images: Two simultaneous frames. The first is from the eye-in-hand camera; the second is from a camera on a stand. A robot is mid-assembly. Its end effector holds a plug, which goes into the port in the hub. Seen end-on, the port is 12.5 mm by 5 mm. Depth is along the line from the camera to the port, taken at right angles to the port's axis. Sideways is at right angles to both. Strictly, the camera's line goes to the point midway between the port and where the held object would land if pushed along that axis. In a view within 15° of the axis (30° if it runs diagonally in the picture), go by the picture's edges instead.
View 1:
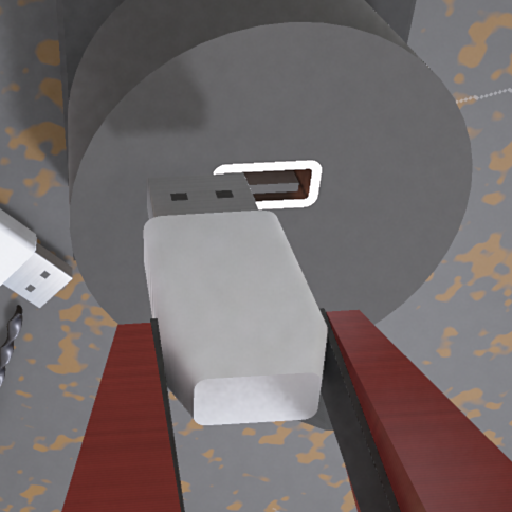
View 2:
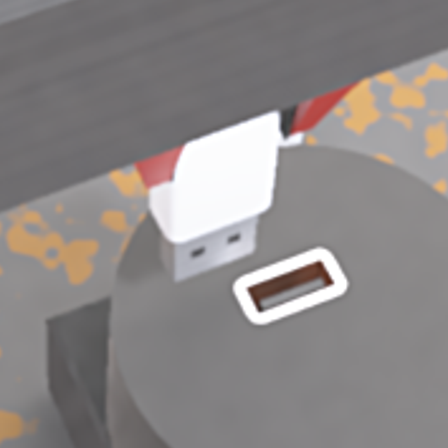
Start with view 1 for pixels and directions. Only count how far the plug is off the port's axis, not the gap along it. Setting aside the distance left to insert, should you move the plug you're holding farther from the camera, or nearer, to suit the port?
Farther

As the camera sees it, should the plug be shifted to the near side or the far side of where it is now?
the far side

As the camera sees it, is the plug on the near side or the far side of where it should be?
the near side

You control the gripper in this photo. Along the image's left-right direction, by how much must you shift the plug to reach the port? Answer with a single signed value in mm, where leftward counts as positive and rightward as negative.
-8.8 mm

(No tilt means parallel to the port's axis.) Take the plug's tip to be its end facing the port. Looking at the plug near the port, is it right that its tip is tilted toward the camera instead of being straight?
No

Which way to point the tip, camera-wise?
Toward the camera.
